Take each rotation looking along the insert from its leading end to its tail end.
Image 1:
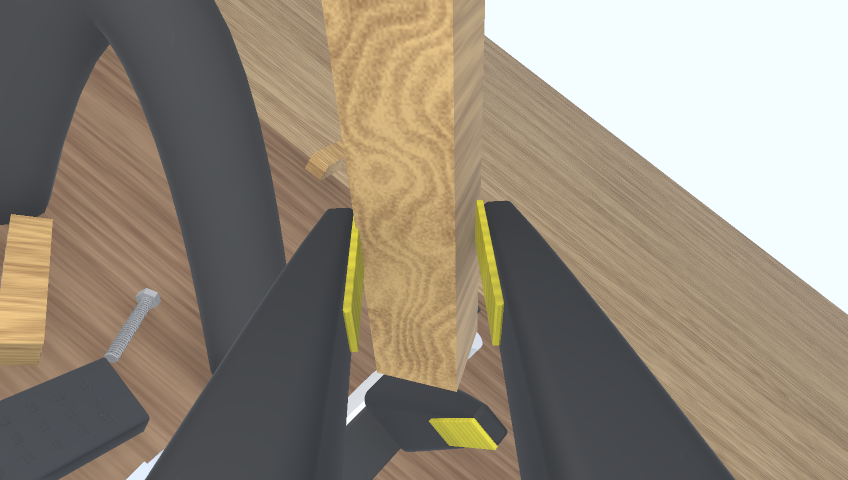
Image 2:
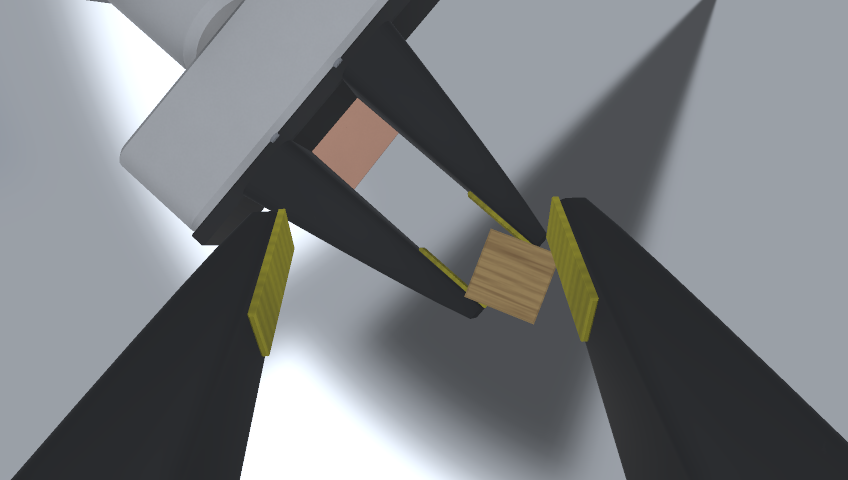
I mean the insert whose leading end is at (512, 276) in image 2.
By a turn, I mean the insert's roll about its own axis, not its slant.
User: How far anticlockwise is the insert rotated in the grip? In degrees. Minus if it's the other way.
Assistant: 20.0
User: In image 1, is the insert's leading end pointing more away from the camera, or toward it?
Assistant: Away
